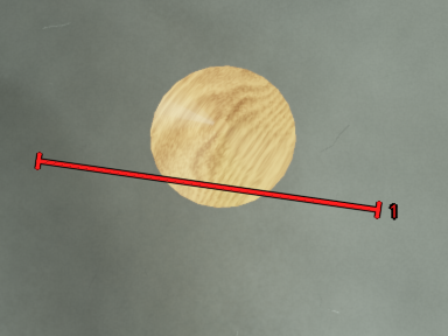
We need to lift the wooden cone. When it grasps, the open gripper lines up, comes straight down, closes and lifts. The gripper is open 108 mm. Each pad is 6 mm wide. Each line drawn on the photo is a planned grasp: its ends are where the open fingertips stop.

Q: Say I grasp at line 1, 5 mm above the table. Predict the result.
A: It slips out as the fingers close.
